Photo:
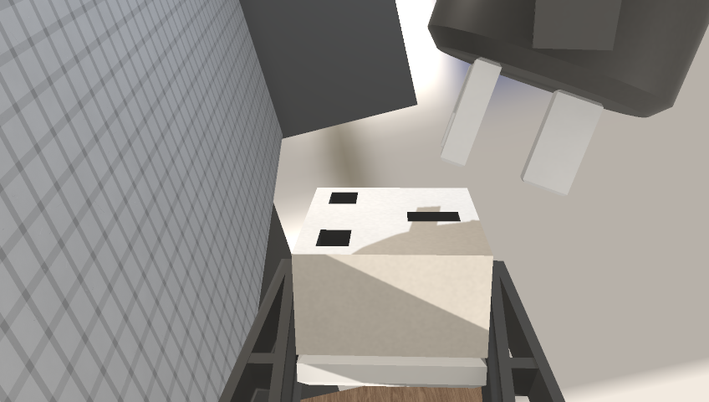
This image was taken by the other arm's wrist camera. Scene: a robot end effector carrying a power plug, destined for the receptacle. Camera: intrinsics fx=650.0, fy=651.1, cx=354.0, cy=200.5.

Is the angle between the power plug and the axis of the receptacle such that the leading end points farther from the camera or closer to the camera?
closer
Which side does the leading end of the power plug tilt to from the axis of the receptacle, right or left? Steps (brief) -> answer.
Leading end at [501, 173]
20 mm back along its center line: [544, 63]
If it were straight, that would be at [508, 57]
The difference has a component of 38.7 px right
At about 6.09 px/mm, that's 38.7 / 6.09 = 6.4 mm
Its rear end leans asin(6.4 / 20) = 19° that way, so its leading end points left
Final answer: left
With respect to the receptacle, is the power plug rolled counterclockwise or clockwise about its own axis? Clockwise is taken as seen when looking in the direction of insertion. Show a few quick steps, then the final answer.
Across its leading end, its midline runs from [439, 151] to [564, 195]
Matched to the receptacle, that would run from [440, 152] to [562, 194]
So it's rolled about 6° clockwise
Final answer: clockwise
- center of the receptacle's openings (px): [391, 216]
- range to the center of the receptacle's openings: 11.8 cm
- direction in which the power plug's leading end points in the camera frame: [-0.32, 0.93, 0.20]
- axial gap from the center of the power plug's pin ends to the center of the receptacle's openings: 7.9 mm
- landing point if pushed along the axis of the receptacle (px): [499, 216]
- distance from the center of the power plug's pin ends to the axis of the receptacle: 19.3 mm
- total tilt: 20°
